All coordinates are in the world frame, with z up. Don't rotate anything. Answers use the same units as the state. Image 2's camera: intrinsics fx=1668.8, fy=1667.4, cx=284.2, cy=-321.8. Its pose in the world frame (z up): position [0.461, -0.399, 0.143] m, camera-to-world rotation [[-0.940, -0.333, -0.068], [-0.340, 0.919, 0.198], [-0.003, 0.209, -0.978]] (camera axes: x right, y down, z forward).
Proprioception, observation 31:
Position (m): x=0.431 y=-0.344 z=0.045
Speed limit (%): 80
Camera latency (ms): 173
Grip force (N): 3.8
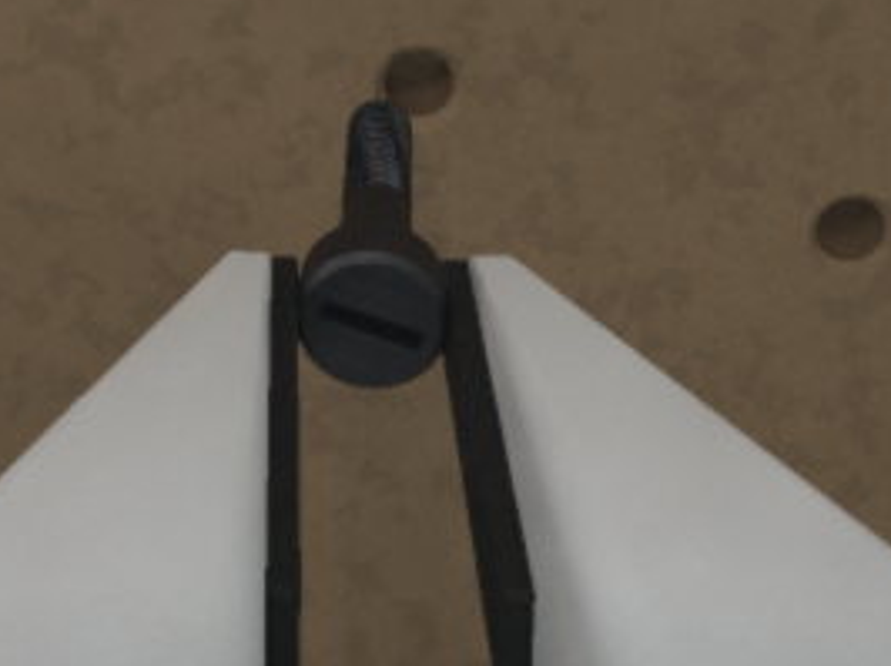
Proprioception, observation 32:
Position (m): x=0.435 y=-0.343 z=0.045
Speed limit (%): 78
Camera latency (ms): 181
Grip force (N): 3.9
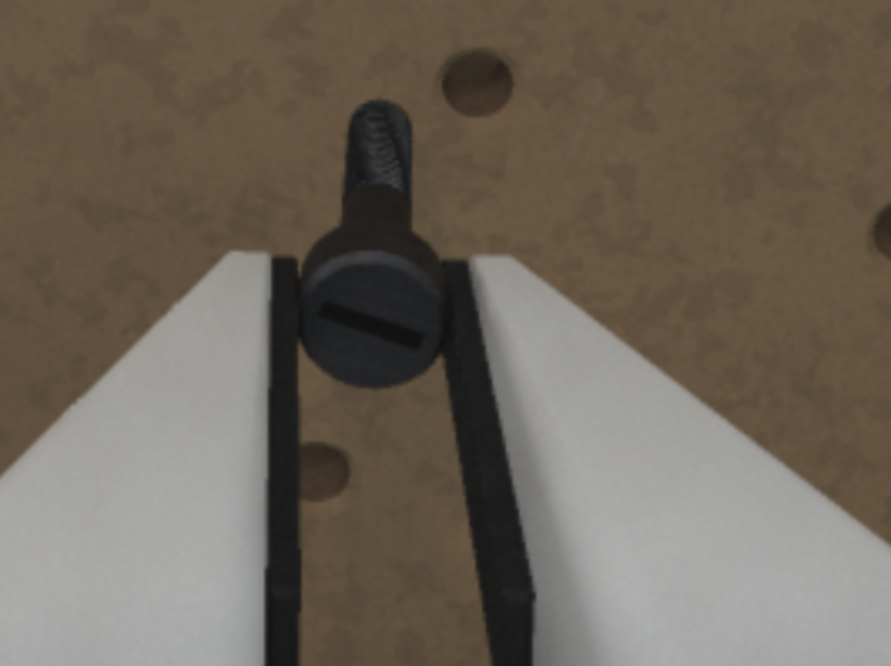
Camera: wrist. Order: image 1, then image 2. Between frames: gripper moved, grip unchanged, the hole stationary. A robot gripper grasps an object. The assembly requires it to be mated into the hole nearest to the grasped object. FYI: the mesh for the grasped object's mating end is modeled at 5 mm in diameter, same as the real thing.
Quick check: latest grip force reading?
3.9 N
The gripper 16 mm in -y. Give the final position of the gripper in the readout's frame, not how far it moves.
x=0.435 y=-0.359 z=0.045
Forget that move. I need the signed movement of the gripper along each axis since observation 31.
x=0.004 y=0.001 z=0.000
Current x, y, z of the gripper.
x=0.435 y=-0.343 z=0.045
